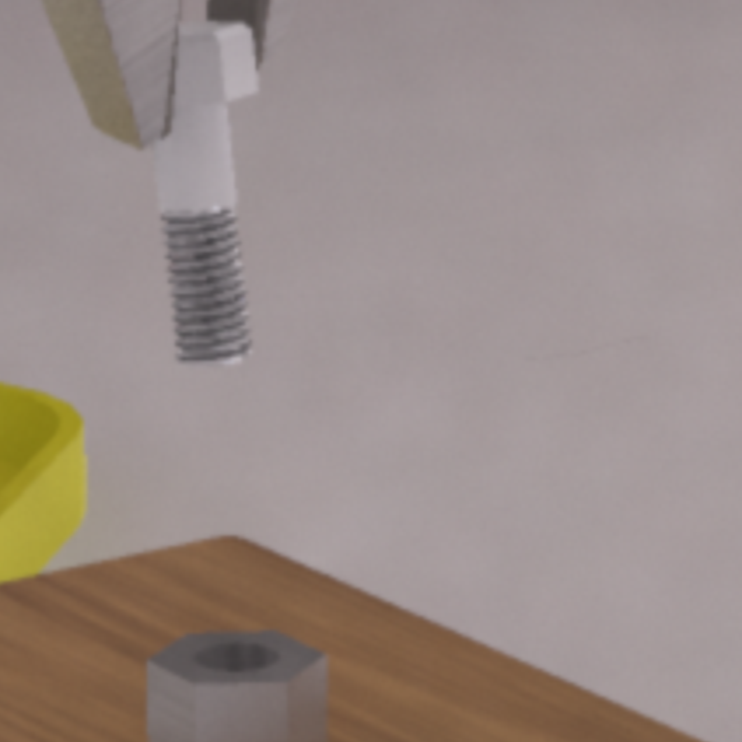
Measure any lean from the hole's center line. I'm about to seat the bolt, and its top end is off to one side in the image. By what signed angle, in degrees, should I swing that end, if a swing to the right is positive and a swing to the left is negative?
5°
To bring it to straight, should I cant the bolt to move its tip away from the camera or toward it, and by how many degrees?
Tip away from the camera, 5°
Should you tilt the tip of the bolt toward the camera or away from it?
away
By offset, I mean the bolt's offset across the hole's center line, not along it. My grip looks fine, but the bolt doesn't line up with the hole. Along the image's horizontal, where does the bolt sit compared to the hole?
To the left of it.
